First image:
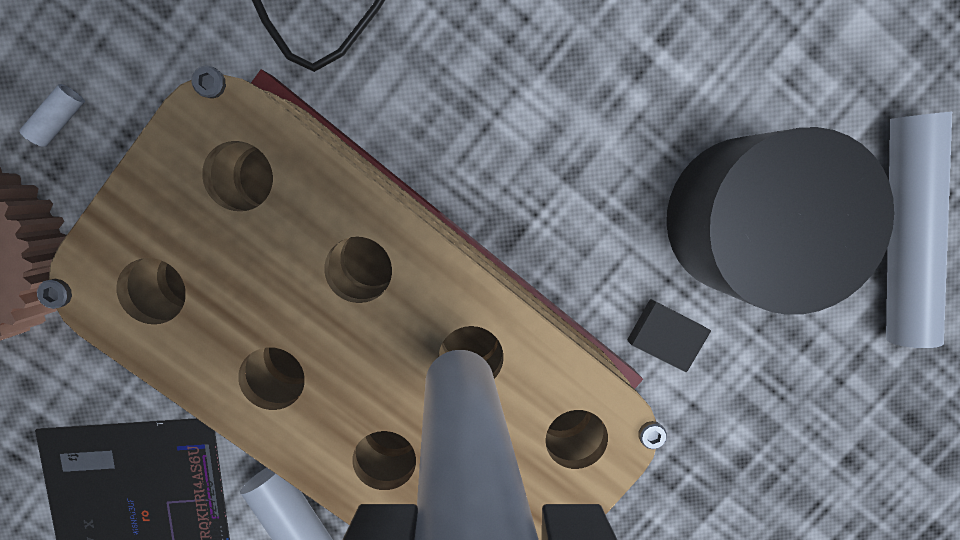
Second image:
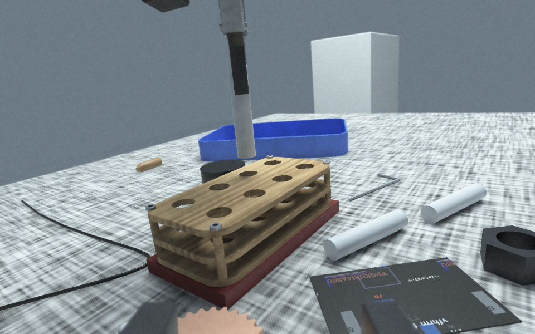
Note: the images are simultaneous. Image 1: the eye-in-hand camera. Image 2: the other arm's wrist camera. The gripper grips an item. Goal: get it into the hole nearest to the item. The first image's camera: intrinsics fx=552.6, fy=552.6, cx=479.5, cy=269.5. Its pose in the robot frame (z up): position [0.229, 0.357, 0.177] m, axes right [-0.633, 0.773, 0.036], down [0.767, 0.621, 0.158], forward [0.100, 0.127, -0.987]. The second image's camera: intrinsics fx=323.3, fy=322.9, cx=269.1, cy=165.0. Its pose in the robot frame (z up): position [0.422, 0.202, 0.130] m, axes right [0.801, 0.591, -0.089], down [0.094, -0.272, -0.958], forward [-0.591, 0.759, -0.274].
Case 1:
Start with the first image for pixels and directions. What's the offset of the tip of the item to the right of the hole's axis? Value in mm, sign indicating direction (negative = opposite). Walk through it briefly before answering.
Tip at [459, 382], hole at [471, 357]
Gap along the axis ≈ 14.6 mm
Pushed straight in, it lands at [459, 359]
Its miss has a component of 11.5 px to the left
Scale that way ≈ 4.35 px/mm
Offset = 11.5 / 4.35 = 2.6 mm
=> -2.6
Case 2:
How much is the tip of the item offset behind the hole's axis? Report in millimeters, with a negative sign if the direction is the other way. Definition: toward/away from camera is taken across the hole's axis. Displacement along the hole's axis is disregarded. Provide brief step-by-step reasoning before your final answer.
The first image: tip at [459, 382], hole at [471, 357]
The second image: tip at [247, 156], hole at [248, 173]
Let g be the gap along the axis, d the offset away from the first image's camera, and s the offset to the right in the first image
s ≈ -2.6 mm
In the first image it looks 4.9 mm out along the axis: 0.31 g + 0.95 d + 0.03 s = 4.9
In the second image it looks 13.2 mm out along the axis: 0.96 g - 0.01 d + 0.29 s = 13.2
Solving: g = 14.5 mm, d = 0.5 mm
=> 0.5
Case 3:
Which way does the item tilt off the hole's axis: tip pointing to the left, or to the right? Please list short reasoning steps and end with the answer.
Tip at [459, 382]
30 mm back along its center line: [466, 454]
If it were straight, that would be at [459, 454]
The difference has a component of 7.3 px to the right
At about 6.65 px/mm, that's 7.3 / 6.65 = 1.1 mm
Its back end leans asin(1.1 / 30) = 2° that way, so its tip points to the left
=> left
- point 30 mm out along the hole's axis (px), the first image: [474, 411]
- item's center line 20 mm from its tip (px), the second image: [244, 130]
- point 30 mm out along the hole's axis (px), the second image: [244, 136]
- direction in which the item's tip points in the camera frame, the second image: [0.09, 0.97, 0.24]
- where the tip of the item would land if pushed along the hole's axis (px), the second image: [249, 174]
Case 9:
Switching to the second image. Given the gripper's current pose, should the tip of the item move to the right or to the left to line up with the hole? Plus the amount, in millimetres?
0.4 mm left
